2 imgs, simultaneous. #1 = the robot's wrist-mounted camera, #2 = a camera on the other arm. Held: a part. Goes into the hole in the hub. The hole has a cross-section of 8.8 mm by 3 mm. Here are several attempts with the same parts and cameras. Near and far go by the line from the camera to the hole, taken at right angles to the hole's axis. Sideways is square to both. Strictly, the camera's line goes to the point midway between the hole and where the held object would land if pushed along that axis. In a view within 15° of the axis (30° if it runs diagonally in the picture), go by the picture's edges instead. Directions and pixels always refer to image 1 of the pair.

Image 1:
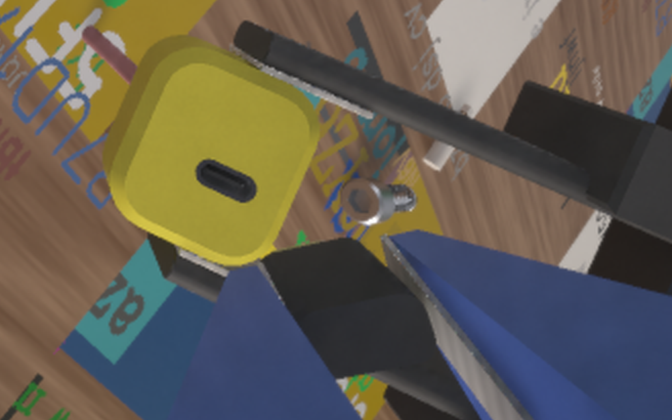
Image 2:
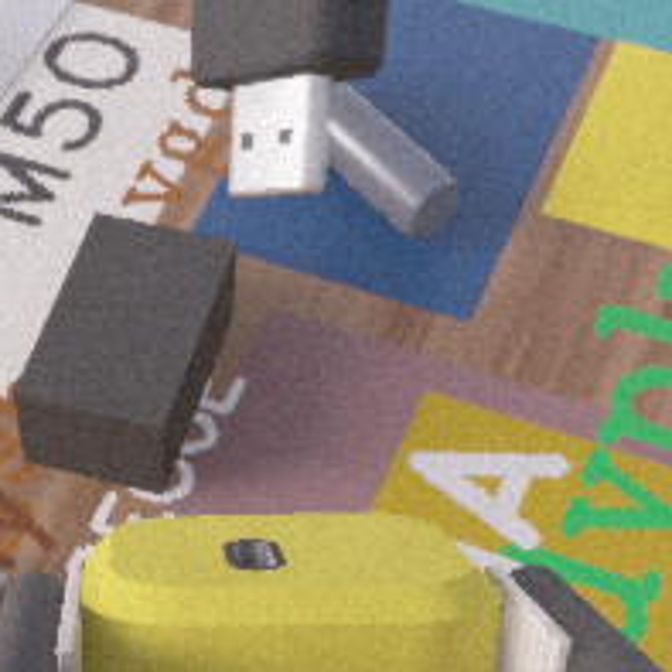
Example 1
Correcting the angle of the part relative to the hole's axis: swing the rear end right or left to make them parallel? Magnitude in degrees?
2.2° right
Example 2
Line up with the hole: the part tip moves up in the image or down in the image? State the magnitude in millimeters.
1.3 mm up
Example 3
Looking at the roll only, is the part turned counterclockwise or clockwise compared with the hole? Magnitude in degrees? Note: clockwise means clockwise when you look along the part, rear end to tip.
39.4° counterclockwise

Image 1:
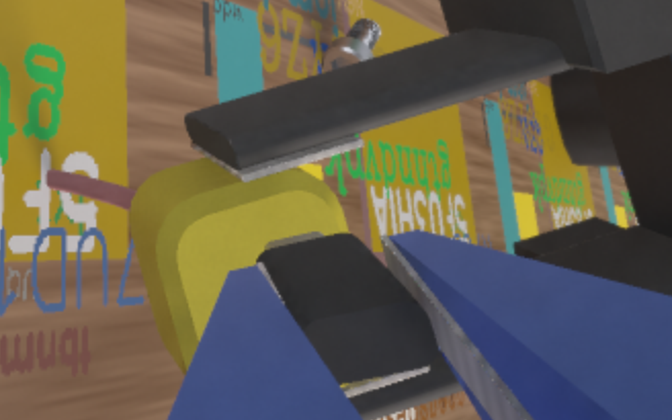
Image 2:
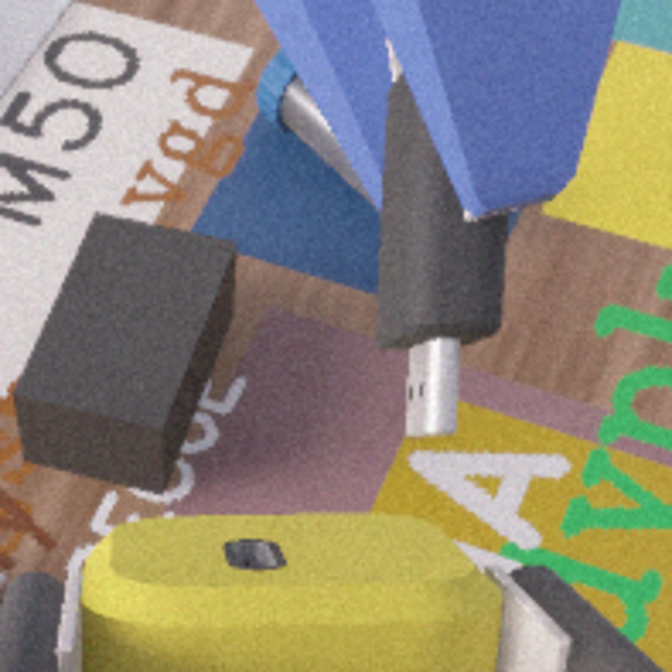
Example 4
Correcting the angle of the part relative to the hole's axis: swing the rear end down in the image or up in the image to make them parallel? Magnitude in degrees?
8.3° up
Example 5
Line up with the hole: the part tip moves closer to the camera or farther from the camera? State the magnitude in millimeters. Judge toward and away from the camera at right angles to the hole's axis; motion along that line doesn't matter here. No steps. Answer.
11.7 mm farther
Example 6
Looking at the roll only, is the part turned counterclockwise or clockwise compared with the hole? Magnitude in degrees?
0.6° counterclockwise

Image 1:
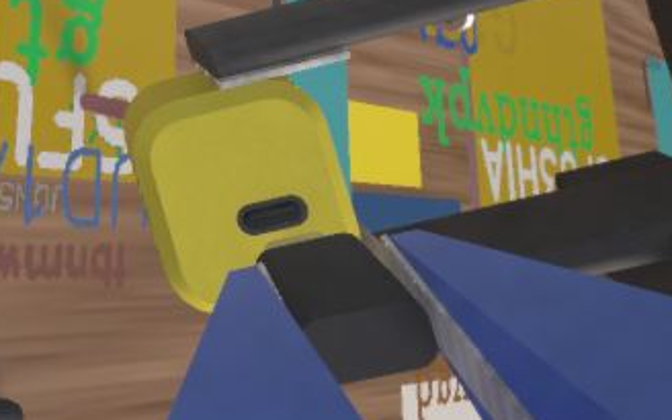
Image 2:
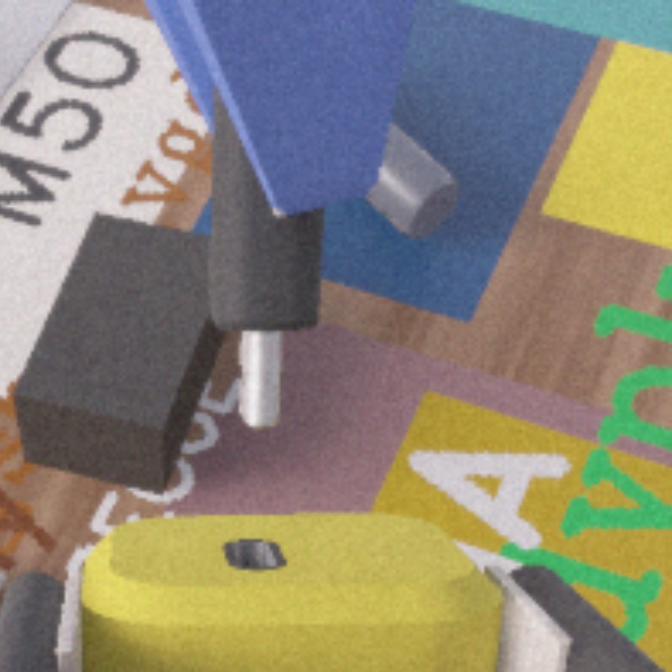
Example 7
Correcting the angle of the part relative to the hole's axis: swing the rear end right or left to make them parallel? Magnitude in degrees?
0.0°
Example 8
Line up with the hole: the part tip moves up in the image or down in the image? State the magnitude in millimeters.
0.0 mm
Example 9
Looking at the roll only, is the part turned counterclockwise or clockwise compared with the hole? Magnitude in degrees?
0.0°

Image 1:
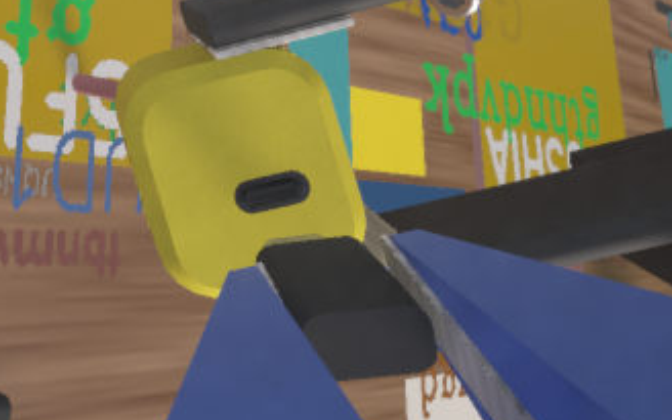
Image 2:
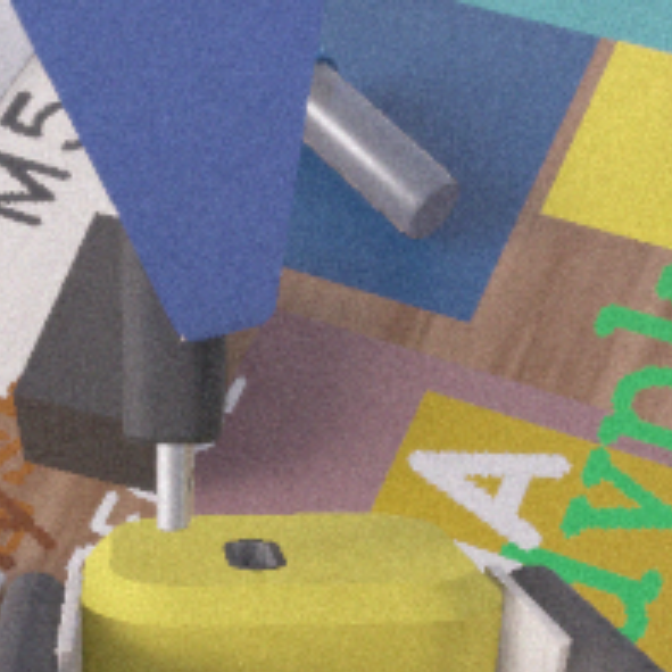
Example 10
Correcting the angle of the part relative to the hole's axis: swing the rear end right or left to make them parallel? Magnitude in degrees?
0.0°
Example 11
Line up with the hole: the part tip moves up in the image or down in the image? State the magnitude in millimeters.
6.1 mm up
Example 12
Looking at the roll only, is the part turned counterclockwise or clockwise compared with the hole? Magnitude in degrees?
5.8° clockwise
